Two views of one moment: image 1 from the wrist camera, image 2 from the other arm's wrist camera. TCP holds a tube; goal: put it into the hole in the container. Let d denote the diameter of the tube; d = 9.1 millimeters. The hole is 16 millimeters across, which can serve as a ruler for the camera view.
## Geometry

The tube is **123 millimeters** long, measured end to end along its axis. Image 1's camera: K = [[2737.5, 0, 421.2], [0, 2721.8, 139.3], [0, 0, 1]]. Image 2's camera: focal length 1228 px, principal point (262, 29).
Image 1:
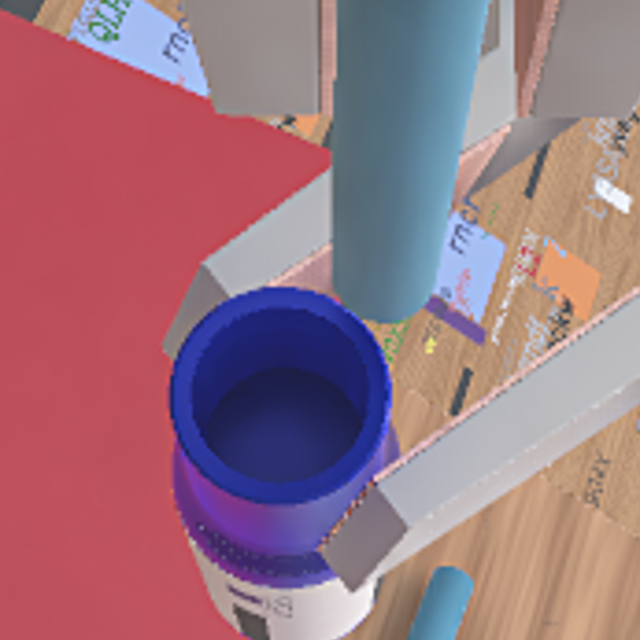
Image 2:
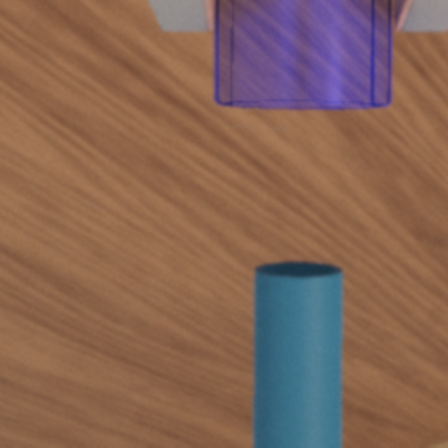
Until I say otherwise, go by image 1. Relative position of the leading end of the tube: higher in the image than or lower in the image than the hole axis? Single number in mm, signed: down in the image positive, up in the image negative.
-8

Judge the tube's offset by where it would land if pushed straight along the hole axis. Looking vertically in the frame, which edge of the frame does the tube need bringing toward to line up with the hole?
The bottom edge

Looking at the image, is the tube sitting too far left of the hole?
No

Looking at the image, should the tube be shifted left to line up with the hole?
Yes

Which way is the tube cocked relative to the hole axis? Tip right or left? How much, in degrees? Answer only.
0°
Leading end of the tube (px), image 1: (384, 270)
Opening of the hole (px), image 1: (280, 394)
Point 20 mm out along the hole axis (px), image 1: (276, 352)
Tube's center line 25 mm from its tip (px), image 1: (391, 199)
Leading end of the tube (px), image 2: (298, 269)
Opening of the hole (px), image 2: (302, 104)
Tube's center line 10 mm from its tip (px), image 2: (297, 367)
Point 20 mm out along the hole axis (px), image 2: (301, 283)
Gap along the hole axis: 16 mm
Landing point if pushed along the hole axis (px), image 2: (299, 110)
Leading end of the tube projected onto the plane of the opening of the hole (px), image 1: (380, 309)
